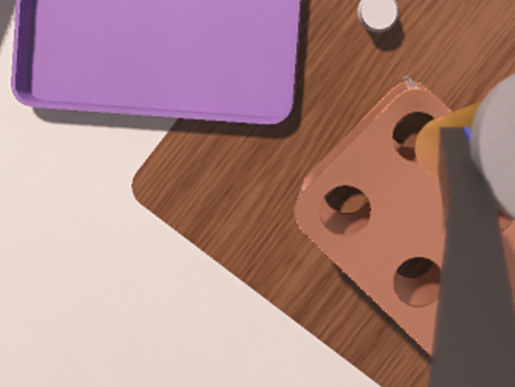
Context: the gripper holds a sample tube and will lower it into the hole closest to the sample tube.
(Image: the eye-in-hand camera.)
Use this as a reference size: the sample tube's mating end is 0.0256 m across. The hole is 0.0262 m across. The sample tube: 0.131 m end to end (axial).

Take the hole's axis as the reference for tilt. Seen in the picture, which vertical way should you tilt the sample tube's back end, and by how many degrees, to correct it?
Down, 13.2°
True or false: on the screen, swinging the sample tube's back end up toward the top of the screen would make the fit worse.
True
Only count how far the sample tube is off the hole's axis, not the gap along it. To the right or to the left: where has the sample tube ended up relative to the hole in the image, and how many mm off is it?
To the right, 5.6 mm
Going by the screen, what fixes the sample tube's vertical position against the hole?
Bring it lower
